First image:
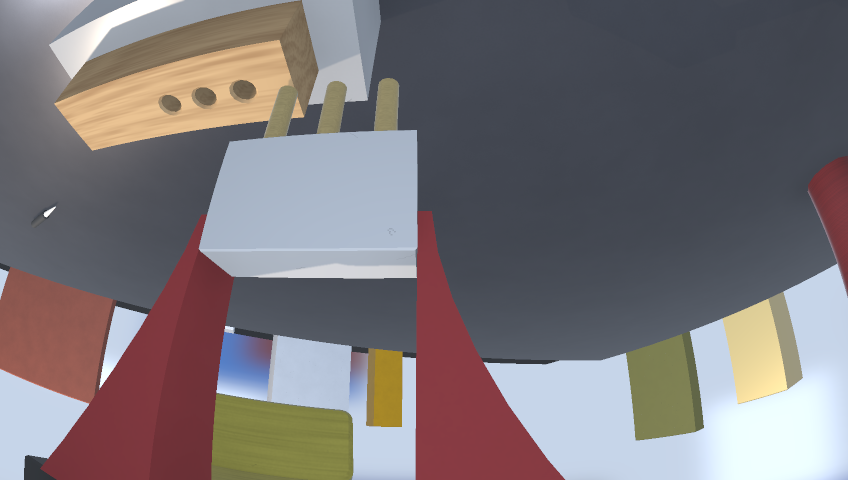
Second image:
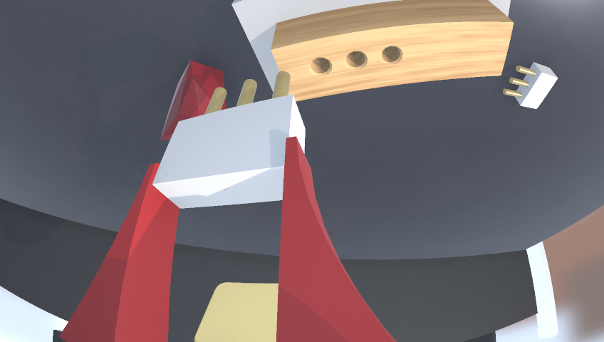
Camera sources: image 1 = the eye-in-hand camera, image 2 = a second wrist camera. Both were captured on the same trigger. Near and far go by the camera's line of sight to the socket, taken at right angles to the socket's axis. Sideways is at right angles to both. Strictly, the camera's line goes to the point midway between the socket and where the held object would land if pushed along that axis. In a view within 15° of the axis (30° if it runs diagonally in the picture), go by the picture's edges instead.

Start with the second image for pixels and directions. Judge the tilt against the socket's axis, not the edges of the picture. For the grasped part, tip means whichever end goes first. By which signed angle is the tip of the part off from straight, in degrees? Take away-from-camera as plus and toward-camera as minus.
+3°
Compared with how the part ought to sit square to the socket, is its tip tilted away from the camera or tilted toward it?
Away from the camera
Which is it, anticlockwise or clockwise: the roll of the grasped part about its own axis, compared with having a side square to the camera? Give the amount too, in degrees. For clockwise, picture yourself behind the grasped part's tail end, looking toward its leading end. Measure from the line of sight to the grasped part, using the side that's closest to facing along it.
36° anticlockwise
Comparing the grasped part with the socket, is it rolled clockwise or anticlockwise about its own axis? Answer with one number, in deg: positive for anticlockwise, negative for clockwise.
-1
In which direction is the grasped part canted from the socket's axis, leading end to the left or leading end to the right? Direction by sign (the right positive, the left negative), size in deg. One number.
+1
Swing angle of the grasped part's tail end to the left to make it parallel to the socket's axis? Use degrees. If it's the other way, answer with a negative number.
-1
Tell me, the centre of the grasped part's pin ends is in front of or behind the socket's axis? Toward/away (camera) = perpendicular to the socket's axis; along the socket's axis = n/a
behind
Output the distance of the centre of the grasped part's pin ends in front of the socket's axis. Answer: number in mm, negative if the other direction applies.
-9.9
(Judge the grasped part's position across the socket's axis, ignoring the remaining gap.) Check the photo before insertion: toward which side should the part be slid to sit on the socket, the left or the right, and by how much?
The right, 35.3 mm
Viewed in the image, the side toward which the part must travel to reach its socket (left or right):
Right
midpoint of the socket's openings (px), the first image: [204, 98]
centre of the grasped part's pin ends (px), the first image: [337, 88]
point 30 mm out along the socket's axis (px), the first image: [160, 192]
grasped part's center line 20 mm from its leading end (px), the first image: [324, 155]
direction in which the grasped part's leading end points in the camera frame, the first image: [-0.01, -0.90, 0.43]
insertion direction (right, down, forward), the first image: [0.00, -0.88, 0.48]
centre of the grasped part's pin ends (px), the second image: [250, 84]
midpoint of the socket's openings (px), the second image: [355, 60]
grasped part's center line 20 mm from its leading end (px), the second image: [238, 124]
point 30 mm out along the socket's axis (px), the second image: [370, 127]
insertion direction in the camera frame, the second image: [0.01, -0.84, 0.54]
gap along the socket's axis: 2.0 mm
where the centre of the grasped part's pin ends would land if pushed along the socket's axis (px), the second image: [251, 81]
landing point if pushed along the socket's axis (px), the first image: [338, 83]
